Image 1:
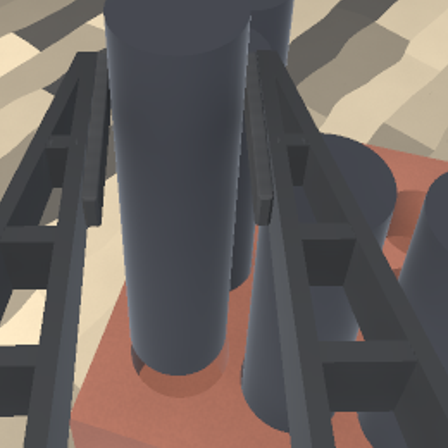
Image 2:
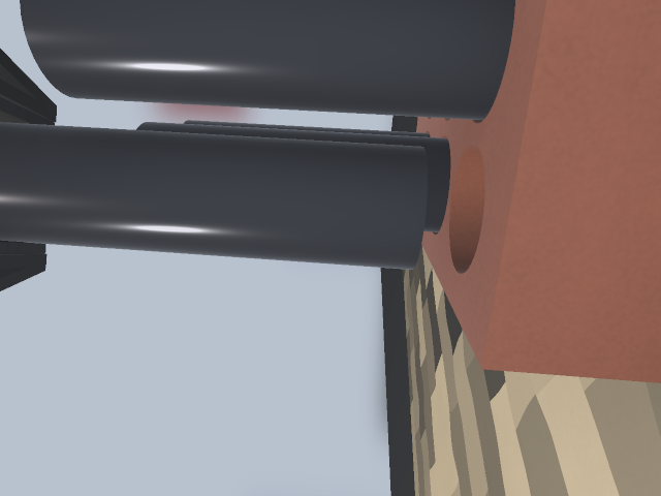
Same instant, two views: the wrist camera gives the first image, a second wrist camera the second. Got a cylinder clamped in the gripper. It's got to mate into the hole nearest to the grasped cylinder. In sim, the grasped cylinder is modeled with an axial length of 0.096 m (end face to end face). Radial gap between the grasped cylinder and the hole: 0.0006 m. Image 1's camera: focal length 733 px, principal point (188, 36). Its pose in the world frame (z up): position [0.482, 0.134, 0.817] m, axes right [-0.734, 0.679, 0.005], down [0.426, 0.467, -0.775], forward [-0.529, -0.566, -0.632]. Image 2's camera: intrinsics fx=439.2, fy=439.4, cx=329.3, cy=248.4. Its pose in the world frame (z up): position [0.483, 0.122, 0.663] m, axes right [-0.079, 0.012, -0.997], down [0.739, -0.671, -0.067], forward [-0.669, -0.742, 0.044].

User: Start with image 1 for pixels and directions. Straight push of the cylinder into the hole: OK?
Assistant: Yes. It's lined up and straight, so push it straight in.
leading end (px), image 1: (178, 328)
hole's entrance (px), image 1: (180, 347)
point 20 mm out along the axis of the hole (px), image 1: (180, 304)
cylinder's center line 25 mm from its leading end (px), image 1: (178, 268)
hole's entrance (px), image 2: (464, 209)
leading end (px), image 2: (416, 208)
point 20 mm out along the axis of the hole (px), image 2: (358, 202)
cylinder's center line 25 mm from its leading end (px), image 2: (285, 200)
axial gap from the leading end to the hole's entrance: 9.0 mm
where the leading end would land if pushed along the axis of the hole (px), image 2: (464, 211)
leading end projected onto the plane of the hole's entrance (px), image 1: (178, 347)
